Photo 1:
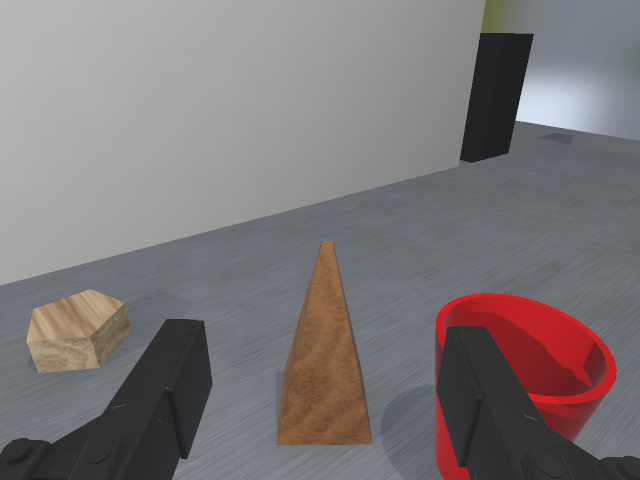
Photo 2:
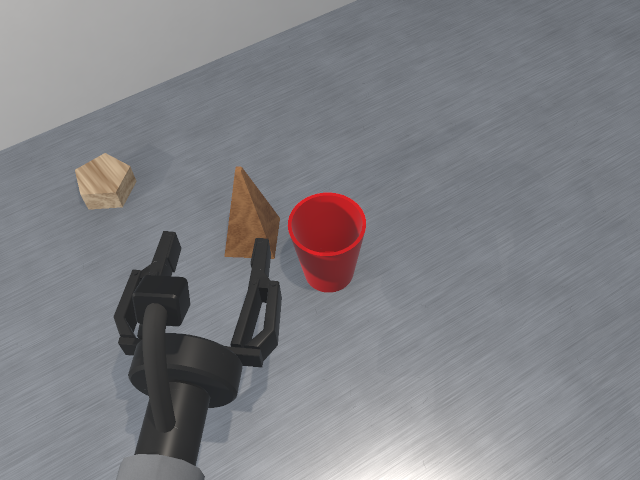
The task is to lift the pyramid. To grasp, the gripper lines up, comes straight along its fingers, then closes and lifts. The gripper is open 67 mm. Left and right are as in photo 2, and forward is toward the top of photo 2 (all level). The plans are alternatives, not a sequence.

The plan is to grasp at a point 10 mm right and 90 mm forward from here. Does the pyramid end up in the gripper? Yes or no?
Yes

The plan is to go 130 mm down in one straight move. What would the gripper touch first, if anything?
The table
